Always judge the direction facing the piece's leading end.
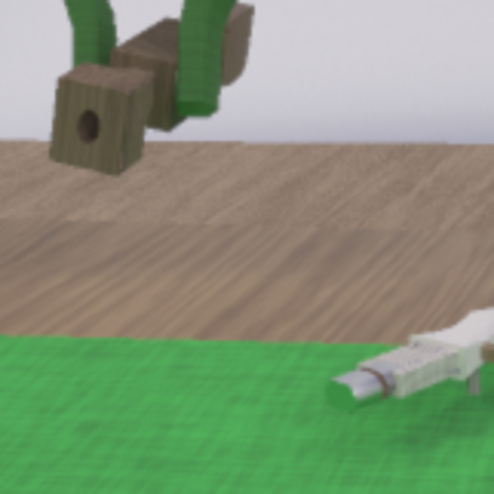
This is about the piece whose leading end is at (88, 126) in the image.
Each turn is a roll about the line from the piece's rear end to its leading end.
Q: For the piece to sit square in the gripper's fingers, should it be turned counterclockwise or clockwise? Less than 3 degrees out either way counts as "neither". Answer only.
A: counterclockwise

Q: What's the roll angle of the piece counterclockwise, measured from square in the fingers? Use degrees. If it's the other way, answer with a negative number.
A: -13
